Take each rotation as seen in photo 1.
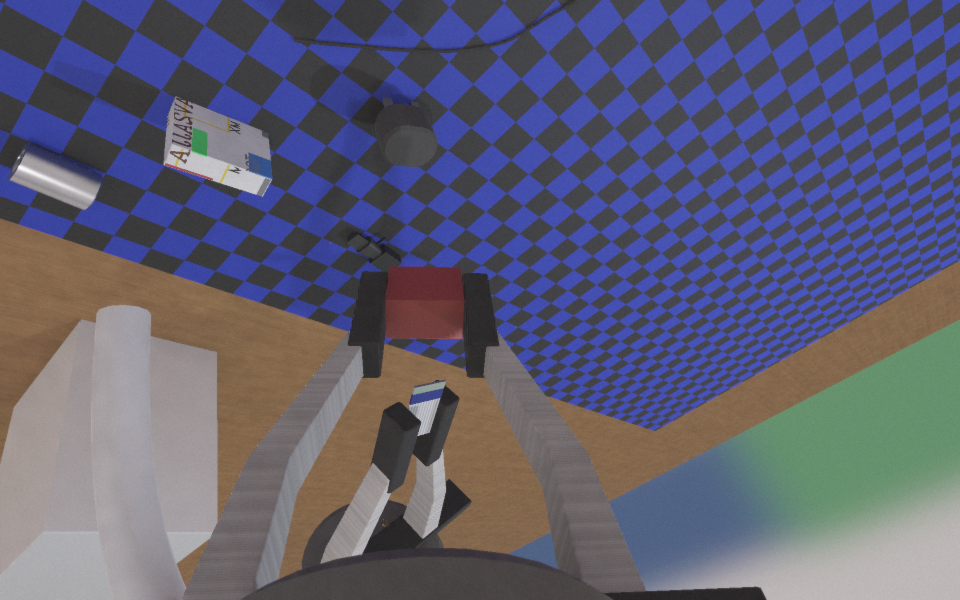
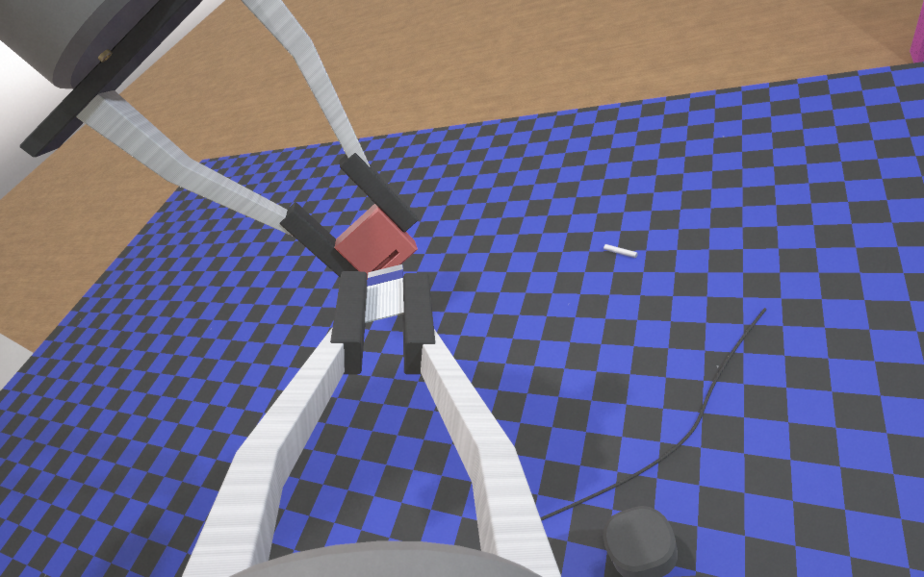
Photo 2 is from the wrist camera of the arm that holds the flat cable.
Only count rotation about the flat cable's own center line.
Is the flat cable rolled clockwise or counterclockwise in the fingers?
clockwise
